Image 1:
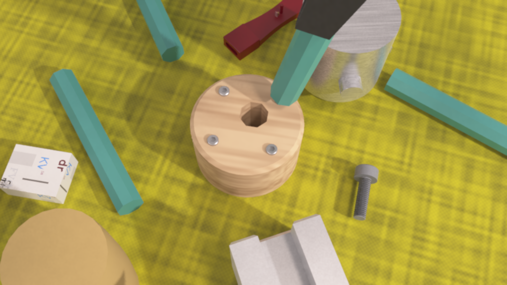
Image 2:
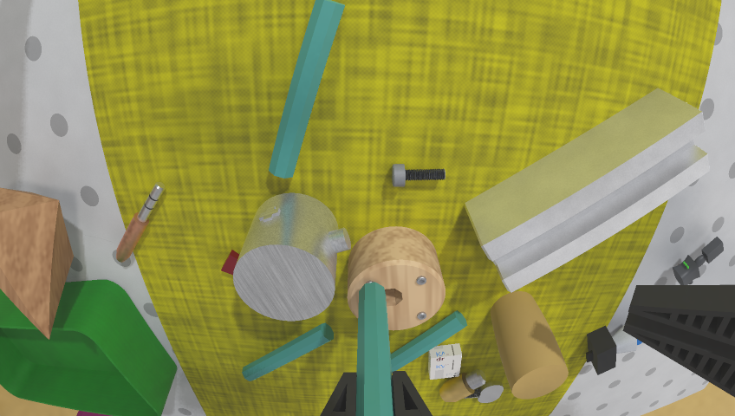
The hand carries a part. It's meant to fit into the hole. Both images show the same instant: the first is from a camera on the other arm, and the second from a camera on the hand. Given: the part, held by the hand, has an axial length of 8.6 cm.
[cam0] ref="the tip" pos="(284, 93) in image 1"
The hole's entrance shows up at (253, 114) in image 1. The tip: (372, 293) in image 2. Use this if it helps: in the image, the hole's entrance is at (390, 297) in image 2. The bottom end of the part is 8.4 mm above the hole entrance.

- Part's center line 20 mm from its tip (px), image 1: (295, 70)
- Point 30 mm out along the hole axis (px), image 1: (254, 79)
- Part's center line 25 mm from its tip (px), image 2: (373, 324)
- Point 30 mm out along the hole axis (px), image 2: (394, 341)
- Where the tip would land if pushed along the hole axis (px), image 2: (371, 281)
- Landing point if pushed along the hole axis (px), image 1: (282, 102)
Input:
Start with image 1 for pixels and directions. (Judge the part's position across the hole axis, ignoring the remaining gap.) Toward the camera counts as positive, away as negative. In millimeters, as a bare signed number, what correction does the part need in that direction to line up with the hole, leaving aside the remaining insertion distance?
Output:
7.5
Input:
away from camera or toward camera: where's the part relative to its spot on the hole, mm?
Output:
away from camera, 7.5 mm
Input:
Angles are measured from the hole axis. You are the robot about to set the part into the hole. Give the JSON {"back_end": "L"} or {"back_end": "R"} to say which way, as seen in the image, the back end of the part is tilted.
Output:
{"back_end": "R"}
